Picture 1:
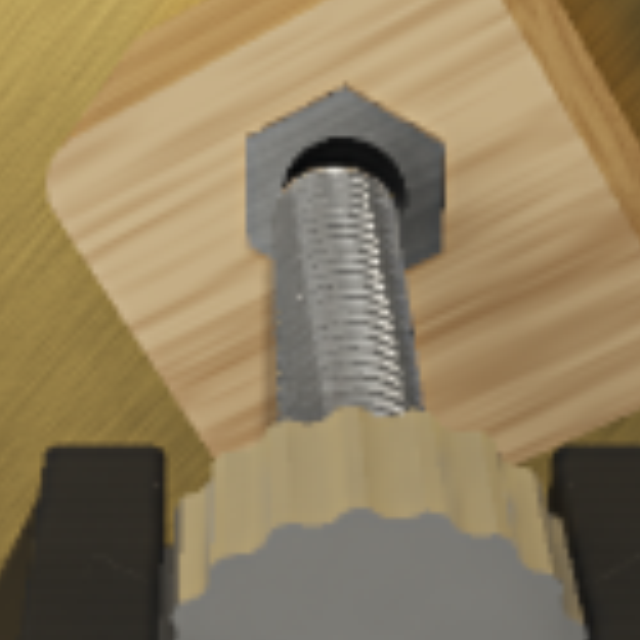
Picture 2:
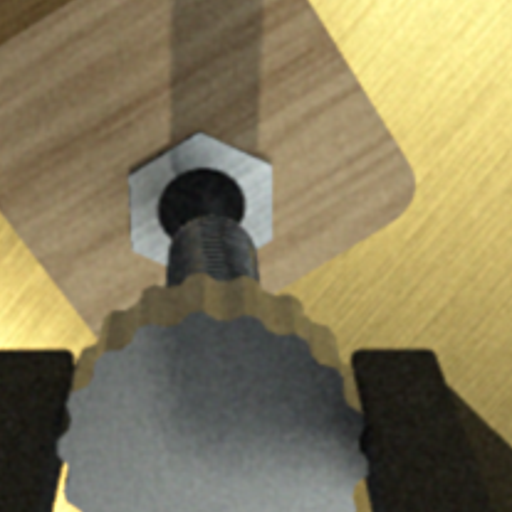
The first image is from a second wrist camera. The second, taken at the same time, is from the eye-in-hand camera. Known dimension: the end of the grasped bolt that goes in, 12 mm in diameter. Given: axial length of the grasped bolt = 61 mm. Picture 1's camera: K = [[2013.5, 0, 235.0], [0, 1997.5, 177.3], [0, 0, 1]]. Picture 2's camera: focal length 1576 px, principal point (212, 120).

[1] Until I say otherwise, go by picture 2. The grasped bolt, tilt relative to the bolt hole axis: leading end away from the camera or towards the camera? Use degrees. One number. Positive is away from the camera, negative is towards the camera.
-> 11.1
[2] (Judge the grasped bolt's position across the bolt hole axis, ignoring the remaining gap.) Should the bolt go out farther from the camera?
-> No
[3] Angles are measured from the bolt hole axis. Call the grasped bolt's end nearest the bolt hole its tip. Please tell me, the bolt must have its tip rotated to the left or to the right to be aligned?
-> To the left.
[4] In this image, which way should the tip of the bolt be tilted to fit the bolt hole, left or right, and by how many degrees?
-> Left, 5.3 degrees
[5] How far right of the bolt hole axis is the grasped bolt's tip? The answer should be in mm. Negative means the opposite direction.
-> -1
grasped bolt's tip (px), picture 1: (334, 218)
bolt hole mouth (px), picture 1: (344, 195)
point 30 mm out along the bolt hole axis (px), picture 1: (311, 318)
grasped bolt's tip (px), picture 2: (212, 257)
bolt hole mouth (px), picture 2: (201, 208)
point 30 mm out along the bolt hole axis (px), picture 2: (235, 314)
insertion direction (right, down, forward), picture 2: [-0.14, -0.37, 0.92]
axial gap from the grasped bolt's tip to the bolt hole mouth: 11 mm
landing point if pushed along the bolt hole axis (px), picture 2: (201, 221)
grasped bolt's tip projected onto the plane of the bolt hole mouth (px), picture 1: (345, 177)
